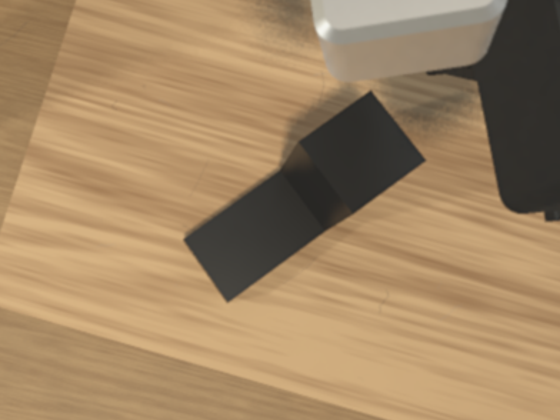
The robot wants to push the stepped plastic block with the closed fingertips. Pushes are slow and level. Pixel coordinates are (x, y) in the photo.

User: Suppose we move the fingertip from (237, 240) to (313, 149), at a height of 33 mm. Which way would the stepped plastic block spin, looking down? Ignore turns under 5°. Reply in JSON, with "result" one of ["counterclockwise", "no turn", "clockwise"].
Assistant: {"result": "clockwise"}
